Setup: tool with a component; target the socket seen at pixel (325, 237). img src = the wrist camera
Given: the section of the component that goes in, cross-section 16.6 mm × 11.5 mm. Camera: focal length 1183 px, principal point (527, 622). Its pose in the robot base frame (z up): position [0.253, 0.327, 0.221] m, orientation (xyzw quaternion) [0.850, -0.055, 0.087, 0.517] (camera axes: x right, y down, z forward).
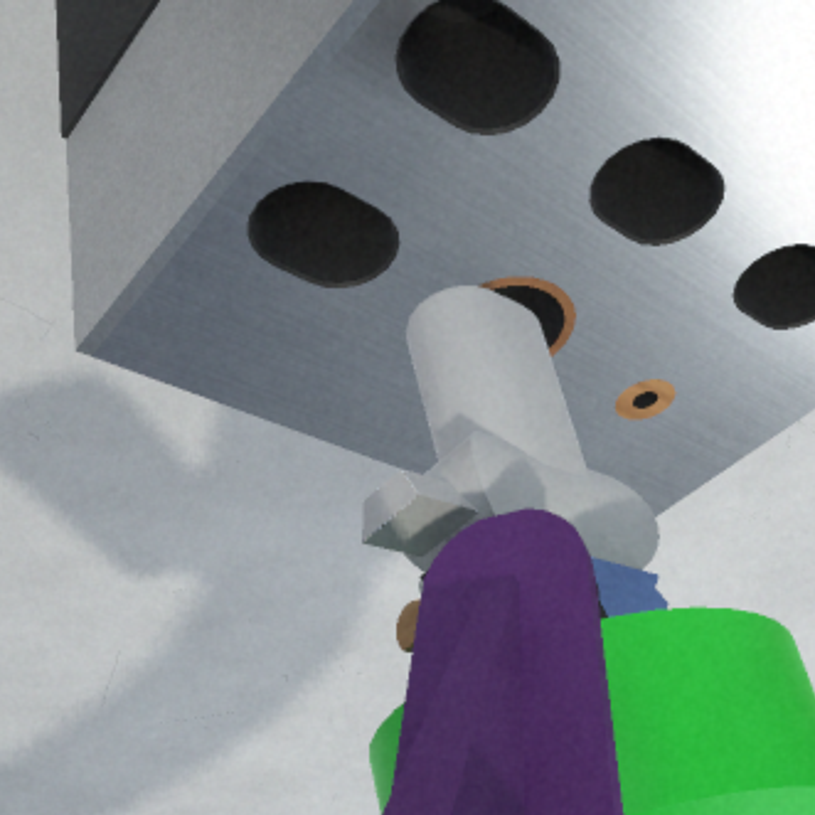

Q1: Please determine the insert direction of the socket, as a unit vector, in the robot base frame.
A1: [0.00, 0.00, -1.00]
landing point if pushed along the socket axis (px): (434, 168)

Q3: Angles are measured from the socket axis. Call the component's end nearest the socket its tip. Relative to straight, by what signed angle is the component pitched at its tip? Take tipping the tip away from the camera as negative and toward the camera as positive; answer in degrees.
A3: +2°

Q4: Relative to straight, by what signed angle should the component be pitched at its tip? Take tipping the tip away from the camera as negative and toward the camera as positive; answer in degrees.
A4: -2°
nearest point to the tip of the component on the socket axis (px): (352, 395)
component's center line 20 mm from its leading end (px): (516, 476)

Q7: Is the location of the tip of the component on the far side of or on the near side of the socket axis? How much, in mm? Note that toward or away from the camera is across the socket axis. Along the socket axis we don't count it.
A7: near side, 7 mm
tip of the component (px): (472, 327)
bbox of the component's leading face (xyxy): [408, 285, 535, 365]
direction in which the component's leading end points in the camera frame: [-0.25, -0.88, 0.41]

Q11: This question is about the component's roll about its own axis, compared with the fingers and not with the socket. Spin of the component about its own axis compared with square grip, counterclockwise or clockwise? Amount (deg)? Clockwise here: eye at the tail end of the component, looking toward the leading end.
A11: counterclockwise, 29°
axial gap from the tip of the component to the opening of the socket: 25 mm

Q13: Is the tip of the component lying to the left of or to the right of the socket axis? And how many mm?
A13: right, 15 mm

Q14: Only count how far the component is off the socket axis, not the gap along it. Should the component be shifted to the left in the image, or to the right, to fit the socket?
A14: It should be shifted to the left.

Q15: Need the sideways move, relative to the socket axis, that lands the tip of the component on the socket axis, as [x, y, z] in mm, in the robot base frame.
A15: [-14.5, -8.1, 0.0]
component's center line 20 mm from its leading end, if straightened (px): (508, 473)
